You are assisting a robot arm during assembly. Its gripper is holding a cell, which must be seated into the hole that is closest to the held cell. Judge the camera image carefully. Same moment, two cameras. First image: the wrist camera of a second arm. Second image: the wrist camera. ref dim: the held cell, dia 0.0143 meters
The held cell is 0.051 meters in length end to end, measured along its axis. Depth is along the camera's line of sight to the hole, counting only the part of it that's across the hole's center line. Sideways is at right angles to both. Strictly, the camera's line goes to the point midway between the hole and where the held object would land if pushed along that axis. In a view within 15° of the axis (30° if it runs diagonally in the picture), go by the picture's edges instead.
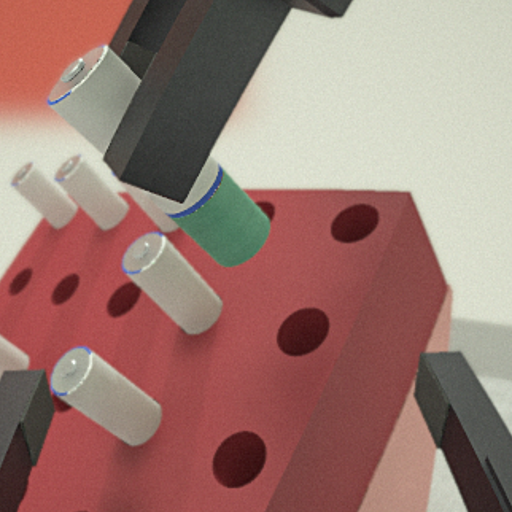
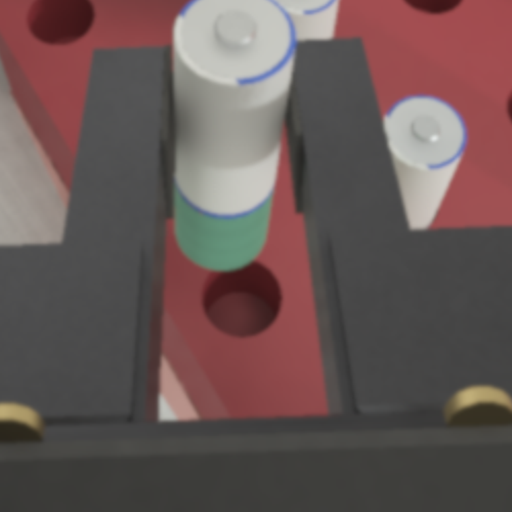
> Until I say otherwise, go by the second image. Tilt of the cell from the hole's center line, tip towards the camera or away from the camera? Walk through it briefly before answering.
Tip at (220, 228)
50 mm back along its center line: (235, 32)
If it were straight, that would be at (219, 64)
The difference has a component of 33.0 px away from the camera
At about 7.39 px/mm, that's 33.0 / 7.39 = 4.5 mm
Its back end leans asin(4.5 / 50) = 5° that way, so its tip points towards the camera
Final answer: Towards
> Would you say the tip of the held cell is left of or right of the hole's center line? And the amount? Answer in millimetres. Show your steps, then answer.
Tip at (220, 228), hole at (241, 297)
Gap along the axis ≈ 38.2 mm
Pushed straight in, it lands at (221, 305)
Its miss has a component of 20.1 px left
Scale that way ≈ 5.35 px/mm
Offset = 20.1 / 5.35 = 3.8 mm
Final answer: 3.8 mm left
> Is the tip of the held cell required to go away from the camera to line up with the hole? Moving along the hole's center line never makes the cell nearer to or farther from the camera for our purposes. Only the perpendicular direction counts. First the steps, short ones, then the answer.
The second image: tip at (220, 228), hole at (241, 297)
The first image: tip at (242, 240), hole at (302, 331)
Let g be the gap along the axis, d the offset away from the second image's camera, and s the offset to the right in the second image
s ≈ -3.8 mm
In the second image it looks 10.1 mm out along the axis: 0.31 g + 0.95 d + 0.03 s = 10.1
In the first image it looks 22.9 mm out along the axis: 0.67 g - 0.01 d + 0.74 s = 22.9
Solving: g = 38.3 mm, d = -1.8 mm
Final answer: Yes
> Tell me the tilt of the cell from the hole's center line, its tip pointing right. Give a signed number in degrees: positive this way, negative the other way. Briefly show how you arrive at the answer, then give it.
Tip at (220, 228)
50 mm back along its center line: (235, 32)
If it were straight, that would be at (219, 64)
The difference has a component of 14.9 px right
At about 8.67 px/mm, that's 14.9 / 8.67 = 1.7 mm
Its back end leans asin(1.7 / 50) = 2° that way, so its tip points left
Final answer: -2
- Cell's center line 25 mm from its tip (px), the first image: (167, 163)
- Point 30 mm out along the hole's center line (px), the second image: (244, 238)
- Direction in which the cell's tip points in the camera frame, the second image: [-0.02, 0.62, 0.79]
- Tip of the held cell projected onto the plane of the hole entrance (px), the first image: (314, 336)
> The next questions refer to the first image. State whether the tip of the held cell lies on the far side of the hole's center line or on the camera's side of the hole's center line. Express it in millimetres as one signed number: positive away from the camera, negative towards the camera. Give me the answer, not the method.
-3.7
